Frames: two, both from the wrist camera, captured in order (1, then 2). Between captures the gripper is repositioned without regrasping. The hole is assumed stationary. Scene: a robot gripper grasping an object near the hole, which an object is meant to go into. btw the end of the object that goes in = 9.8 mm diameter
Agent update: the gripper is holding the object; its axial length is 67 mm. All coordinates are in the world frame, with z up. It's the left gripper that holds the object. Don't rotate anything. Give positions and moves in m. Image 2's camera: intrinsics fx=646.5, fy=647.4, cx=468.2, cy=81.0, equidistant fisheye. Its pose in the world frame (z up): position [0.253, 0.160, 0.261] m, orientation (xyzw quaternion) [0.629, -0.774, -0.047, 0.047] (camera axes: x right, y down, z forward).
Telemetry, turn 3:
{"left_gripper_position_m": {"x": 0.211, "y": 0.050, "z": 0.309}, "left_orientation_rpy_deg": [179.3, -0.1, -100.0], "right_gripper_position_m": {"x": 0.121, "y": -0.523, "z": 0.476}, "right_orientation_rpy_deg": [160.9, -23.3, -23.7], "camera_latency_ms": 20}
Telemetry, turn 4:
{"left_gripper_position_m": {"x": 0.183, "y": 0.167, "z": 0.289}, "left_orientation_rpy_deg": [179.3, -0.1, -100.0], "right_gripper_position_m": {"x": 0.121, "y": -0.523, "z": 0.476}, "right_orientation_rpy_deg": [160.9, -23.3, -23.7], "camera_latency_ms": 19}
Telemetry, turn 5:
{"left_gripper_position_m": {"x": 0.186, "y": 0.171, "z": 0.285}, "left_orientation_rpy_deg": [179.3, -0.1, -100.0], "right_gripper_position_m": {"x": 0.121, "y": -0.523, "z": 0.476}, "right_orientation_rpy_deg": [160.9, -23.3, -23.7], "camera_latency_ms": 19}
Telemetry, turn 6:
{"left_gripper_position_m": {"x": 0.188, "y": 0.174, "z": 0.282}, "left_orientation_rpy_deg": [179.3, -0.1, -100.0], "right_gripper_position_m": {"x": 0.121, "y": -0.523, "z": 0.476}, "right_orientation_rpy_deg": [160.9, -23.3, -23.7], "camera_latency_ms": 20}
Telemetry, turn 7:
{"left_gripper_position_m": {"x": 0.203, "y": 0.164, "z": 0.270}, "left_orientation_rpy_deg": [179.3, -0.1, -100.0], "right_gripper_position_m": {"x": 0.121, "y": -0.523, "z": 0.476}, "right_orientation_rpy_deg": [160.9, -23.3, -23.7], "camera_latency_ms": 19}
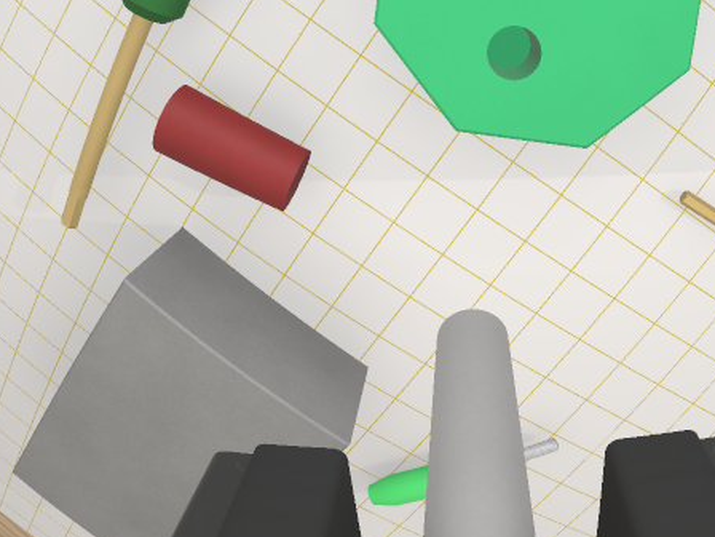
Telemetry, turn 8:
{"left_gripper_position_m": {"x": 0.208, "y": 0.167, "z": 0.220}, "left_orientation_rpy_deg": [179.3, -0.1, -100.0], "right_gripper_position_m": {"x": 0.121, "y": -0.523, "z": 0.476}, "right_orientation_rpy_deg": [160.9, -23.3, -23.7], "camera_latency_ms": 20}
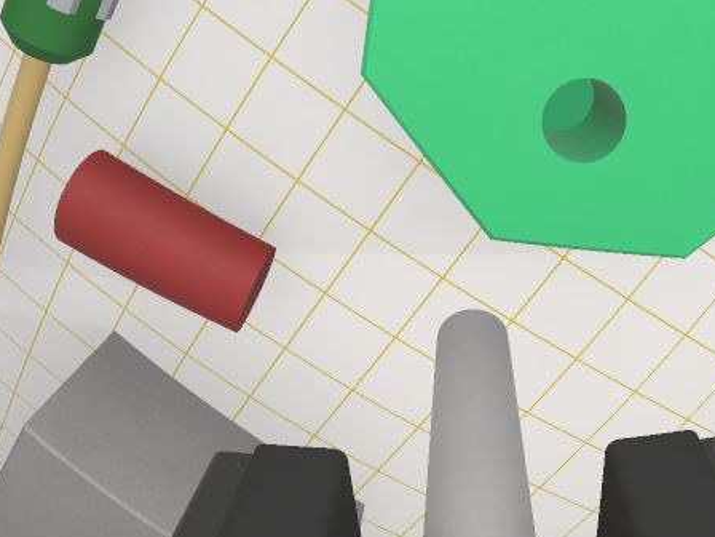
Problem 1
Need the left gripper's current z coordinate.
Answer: 0.220
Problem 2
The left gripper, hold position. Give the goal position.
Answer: {"x": 0.208, "y": 0.167, "z": 0.220}
